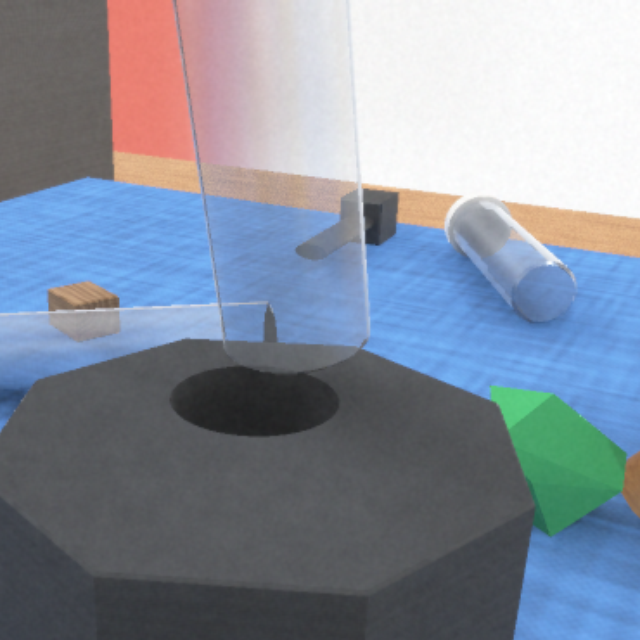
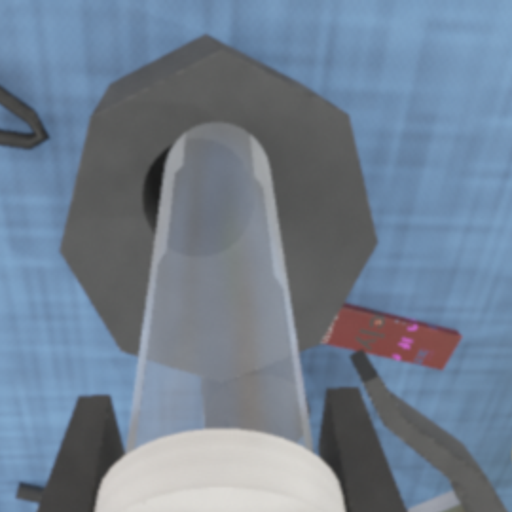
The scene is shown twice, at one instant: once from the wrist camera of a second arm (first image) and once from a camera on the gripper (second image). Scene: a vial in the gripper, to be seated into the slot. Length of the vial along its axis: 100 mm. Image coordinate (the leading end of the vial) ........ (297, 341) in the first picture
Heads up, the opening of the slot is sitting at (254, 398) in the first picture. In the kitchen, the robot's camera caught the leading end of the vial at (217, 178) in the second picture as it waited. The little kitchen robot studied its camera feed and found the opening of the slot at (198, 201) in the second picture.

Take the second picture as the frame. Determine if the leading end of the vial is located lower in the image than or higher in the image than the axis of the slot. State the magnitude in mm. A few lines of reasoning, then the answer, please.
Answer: Tip at (217, 178), slot at (198, 201)
Gap along the axis ≈ 8.4 mm
Pushed straight in, it lands at (214, 169)
Its miss has a component of 31.4 px up in the image
Scale that way ≈ 4.42 px/mm
Offset = 31.4 / 4.42 = 7.1 mm
=> 7.1 mm higher

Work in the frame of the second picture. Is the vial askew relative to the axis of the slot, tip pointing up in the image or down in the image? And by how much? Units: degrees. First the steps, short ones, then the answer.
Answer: Tip at (217, 178)
50 mm back along its center line: (218, 305)
If it were straight, that would be at (240, 258)
The difference has a component of 47.9 px down in the image
At about 5.87 px/mm, that's 47.9 / 5.87 = 8.2 mm
Its rear end leans asin(8.2 / 50) = 9° that way, so its tip points up in the image
=> 9° up
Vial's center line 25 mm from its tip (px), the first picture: (281, 195)
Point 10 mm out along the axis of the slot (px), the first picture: (255, 341)
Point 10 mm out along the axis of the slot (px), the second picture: (200, 213)
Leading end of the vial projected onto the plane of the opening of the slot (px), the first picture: (295, 387)

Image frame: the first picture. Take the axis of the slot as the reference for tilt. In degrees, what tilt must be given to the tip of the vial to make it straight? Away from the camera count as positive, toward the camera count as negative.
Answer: -7°

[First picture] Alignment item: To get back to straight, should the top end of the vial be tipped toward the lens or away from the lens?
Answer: The top end should be tipped 7° away from the lens.
